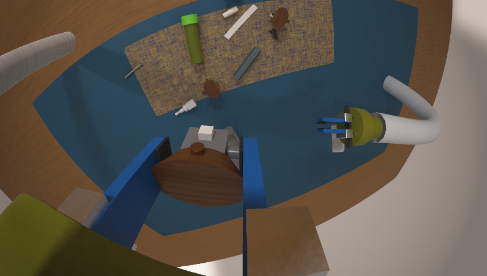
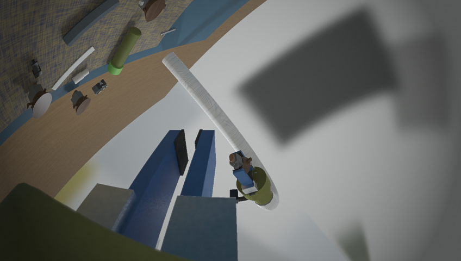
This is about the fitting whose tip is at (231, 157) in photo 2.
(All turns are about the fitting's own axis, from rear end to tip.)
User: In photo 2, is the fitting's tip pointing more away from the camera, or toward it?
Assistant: toward
